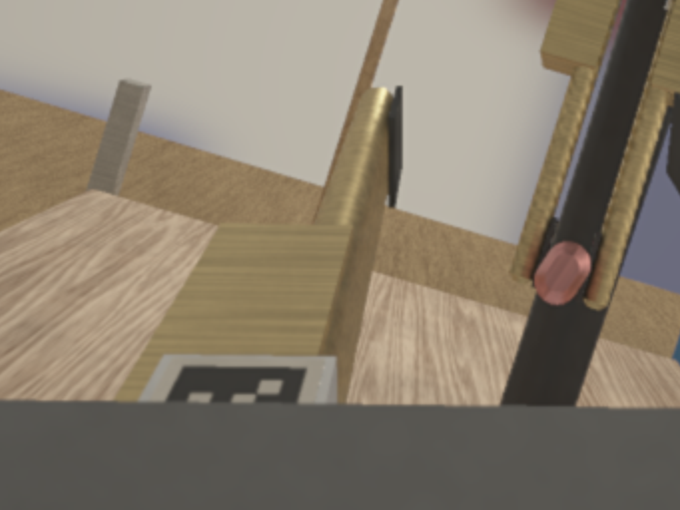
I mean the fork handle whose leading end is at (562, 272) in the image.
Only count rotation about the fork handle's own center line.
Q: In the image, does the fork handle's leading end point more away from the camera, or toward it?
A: toward
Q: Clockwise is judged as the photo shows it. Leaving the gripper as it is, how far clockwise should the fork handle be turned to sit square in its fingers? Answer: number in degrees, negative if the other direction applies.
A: -17
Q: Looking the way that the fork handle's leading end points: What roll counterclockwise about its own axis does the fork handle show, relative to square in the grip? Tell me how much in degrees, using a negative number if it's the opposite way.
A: 17
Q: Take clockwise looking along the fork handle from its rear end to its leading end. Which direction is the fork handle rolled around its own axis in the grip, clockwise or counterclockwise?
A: counterclockwise
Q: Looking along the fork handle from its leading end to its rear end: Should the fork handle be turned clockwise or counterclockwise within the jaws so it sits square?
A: counterclockwise
